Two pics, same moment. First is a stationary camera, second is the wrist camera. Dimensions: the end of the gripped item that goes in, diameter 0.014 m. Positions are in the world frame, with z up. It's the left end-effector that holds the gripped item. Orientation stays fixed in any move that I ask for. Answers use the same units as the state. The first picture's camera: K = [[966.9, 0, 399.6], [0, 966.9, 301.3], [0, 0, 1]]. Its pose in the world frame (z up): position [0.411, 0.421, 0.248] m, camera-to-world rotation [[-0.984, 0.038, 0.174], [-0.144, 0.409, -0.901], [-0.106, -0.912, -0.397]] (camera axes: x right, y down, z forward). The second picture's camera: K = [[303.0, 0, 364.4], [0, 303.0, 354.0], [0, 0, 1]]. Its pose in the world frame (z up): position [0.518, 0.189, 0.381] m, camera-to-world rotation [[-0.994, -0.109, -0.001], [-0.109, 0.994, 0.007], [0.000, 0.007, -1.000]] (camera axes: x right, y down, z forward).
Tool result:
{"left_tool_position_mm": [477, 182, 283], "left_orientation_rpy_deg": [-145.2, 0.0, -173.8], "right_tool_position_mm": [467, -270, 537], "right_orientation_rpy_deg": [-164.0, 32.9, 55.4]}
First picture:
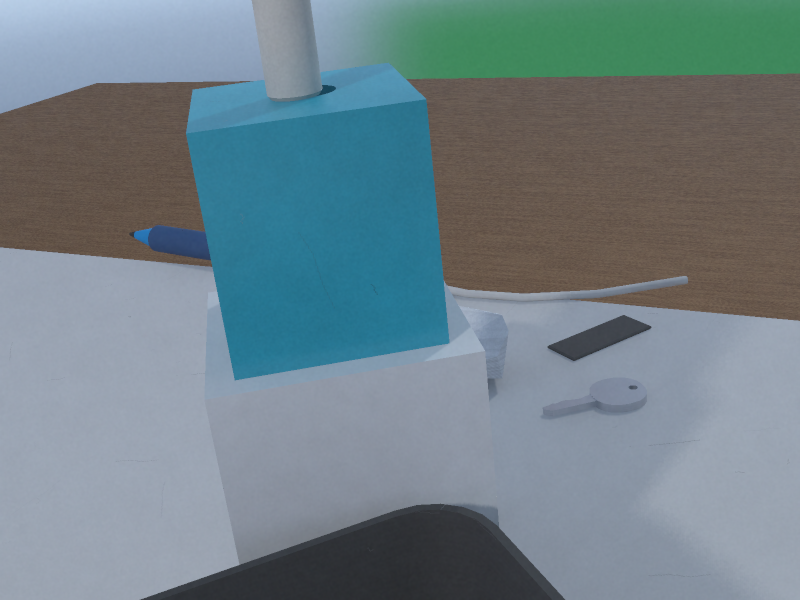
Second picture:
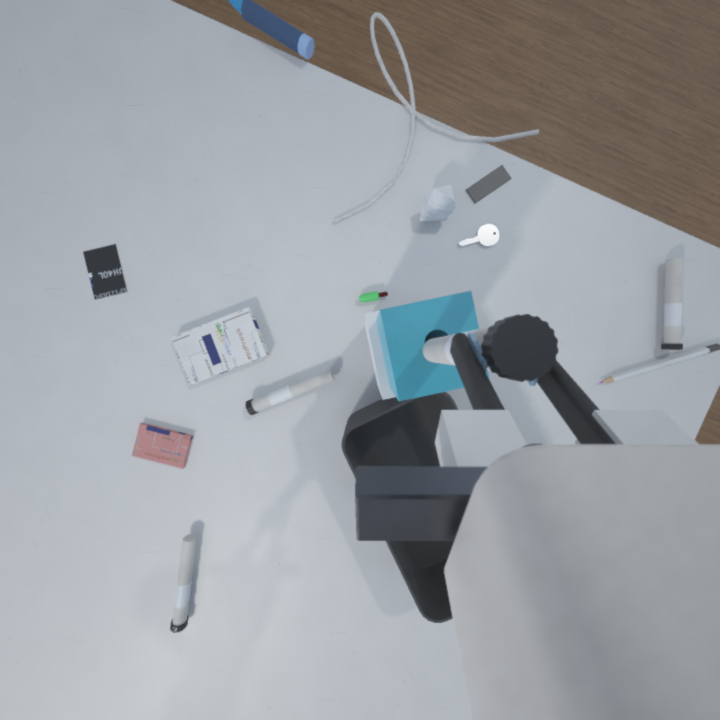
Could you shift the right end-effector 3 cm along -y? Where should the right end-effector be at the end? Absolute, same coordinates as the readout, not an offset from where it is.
[467, -300, 537]
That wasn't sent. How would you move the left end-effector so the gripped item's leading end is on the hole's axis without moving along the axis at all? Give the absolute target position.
[475, 177, 283]
